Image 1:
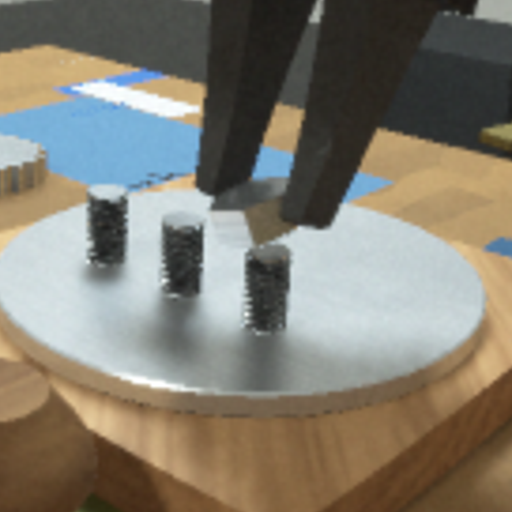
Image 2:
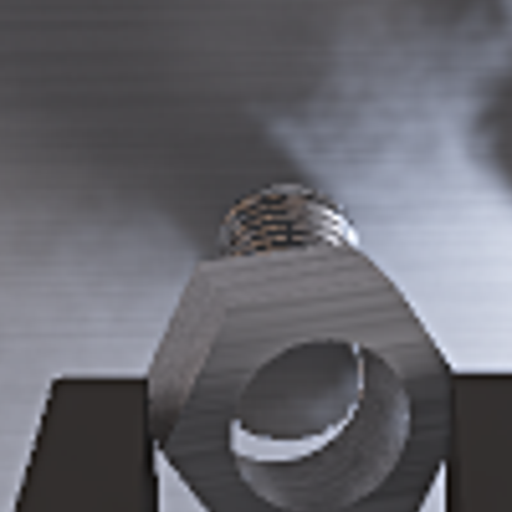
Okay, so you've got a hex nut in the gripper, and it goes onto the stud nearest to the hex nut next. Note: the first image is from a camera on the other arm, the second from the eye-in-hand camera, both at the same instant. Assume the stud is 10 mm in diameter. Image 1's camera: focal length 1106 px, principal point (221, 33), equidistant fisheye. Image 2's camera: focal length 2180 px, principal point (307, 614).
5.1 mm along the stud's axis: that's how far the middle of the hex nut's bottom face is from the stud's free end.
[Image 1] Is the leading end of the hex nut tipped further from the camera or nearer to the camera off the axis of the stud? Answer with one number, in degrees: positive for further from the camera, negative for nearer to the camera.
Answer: 0
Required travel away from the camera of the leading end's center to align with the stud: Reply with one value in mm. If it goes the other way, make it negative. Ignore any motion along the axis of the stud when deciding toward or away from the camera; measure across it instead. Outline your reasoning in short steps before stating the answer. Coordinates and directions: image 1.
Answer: Image 1: leading end at (261, 231), stud at (268, 249)
Image 2: leading end at (281, 379), stud at (287, 380)
Let g be the gap along the axis, d the offset away from image 1's camera, and s the offset to the right in image 1
s ≈ -1.7 mm
In image 1 it looks 3.7 mm out along the axis: 0.92 g + 0.38 d = 3.7
In image 2 it looks -0.4 mm across the axis (right is positive): 0.62 d - 0.78 s = -0.4
Solving: g = 5.2 mm, d = -2.8 mm
Answer: 2.8
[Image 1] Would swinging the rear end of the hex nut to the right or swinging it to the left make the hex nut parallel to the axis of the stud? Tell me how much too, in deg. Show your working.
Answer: Leading end at (261, 231)
10 mm back along its center line: (247, 187)
If it were straight, that would be at (264, 185)
The difference has a component of 16.5 px to the left
At about 4.96 px/mm, that's 16.5 / 4.96 = 3.3 mm
Its rear end leans asin(3.3 / 10) = 19° that way, so its leading end points to the right
Answer: 19° right
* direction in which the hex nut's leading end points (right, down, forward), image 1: [0.29, 0.94, 0.16]
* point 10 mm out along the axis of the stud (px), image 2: (288, 469)
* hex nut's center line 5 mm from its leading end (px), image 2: (304, 407)
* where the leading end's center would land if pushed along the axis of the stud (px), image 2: (281, 335)
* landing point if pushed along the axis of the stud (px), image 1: (260, 254)
